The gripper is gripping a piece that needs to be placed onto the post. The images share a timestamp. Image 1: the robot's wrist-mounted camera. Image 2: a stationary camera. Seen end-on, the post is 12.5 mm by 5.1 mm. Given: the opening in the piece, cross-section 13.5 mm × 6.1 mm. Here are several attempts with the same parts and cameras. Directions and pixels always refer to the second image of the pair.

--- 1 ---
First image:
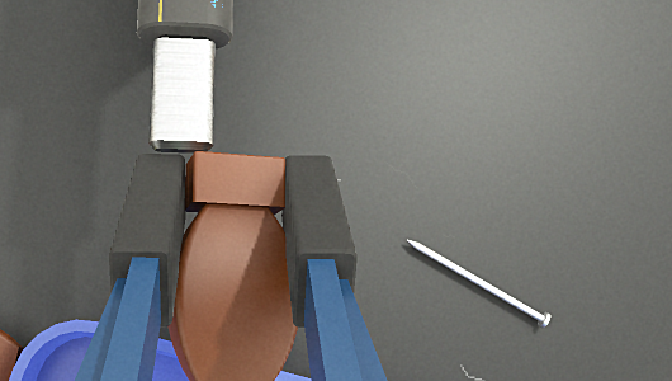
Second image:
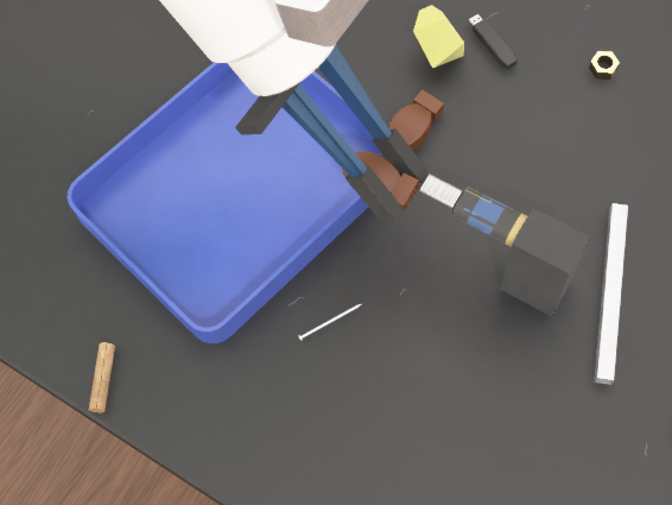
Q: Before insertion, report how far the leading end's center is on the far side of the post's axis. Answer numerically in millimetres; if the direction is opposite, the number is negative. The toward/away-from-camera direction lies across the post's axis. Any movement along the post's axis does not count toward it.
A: -4

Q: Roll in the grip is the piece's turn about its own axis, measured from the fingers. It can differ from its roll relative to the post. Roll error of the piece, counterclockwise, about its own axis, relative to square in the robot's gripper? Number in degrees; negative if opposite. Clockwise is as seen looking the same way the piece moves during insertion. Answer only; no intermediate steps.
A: -13

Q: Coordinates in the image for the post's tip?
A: (422, 182)

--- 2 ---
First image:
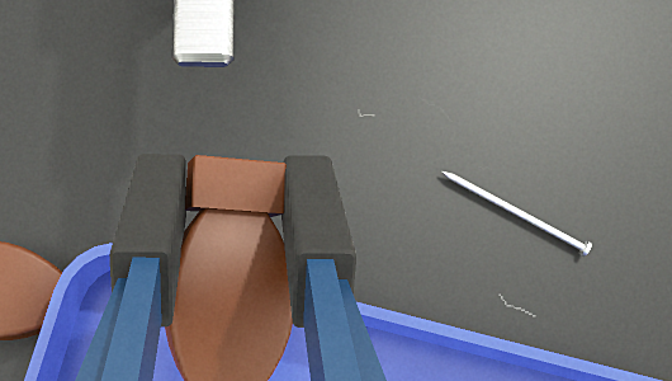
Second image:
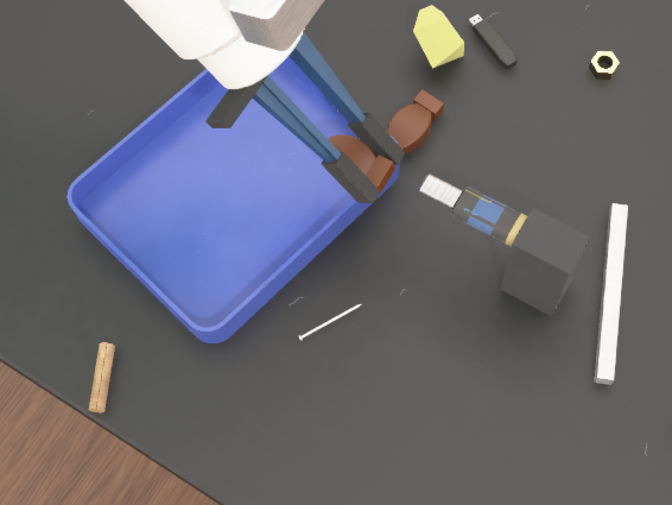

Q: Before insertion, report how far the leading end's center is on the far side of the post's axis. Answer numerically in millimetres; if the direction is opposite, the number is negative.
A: -1

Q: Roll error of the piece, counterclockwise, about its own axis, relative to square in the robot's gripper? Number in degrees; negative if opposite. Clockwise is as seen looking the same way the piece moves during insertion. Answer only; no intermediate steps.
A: -11

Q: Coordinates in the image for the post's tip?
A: (422, 182)

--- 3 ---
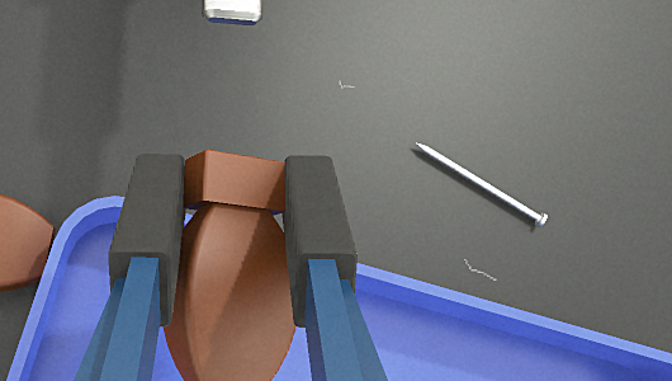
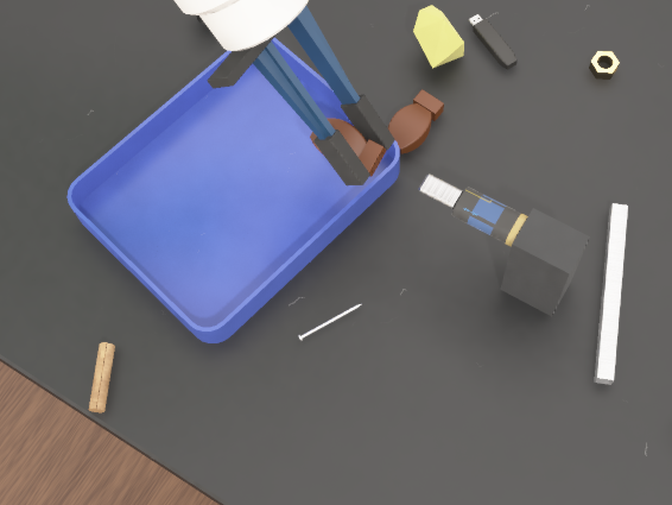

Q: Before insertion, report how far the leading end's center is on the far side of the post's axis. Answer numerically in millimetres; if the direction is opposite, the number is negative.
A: 0

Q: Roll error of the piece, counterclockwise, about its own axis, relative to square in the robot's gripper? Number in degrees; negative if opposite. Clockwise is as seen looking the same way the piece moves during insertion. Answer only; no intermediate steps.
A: -27

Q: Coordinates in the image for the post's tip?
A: (422, 182)

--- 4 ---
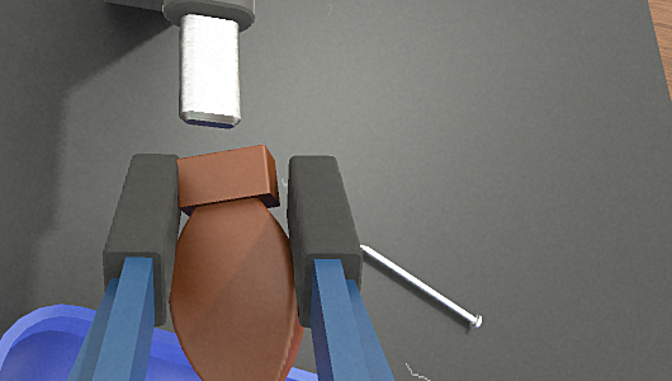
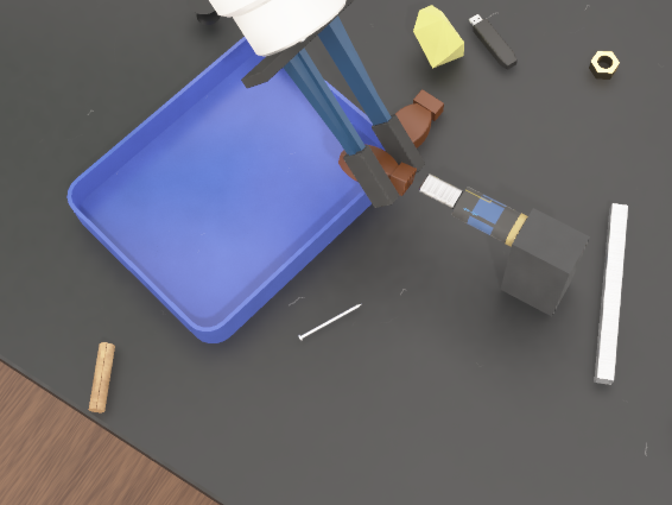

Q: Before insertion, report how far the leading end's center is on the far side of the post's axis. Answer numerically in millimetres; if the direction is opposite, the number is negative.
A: -1

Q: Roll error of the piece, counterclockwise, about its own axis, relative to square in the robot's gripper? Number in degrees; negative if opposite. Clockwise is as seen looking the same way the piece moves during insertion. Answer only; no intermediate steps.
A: 14

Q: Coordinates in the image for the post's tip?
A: (422, 182)

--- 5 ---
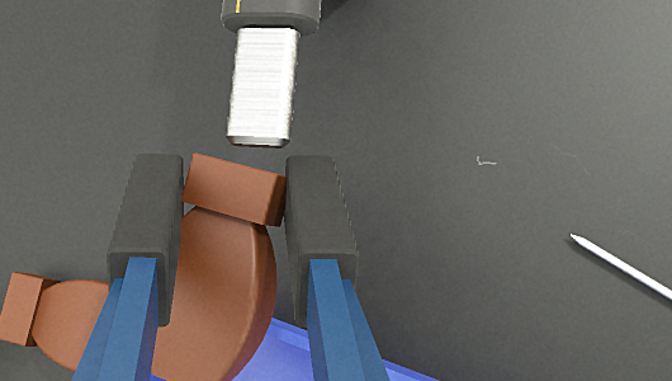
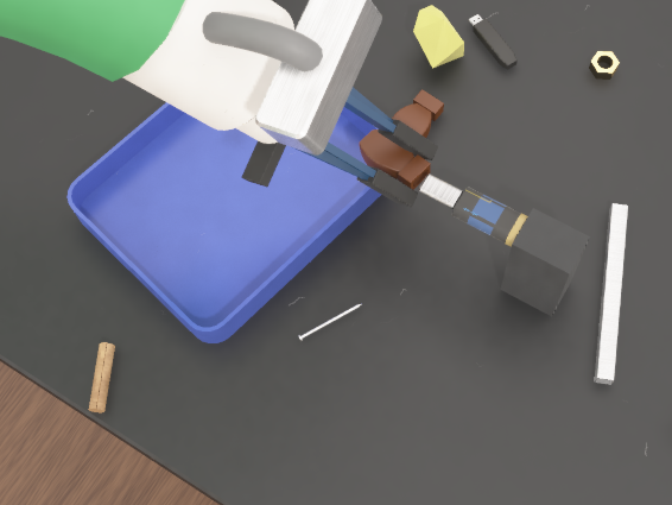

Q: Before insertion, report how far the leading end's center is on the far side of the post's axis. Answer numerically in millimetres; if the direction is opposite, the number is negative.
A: 5

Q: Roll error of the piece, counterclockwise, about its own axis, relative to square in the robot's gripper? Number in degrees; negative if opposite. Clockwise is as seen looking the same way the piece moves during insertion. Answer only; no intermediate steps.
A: 22

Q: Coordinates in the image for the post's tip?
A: (422, 182)
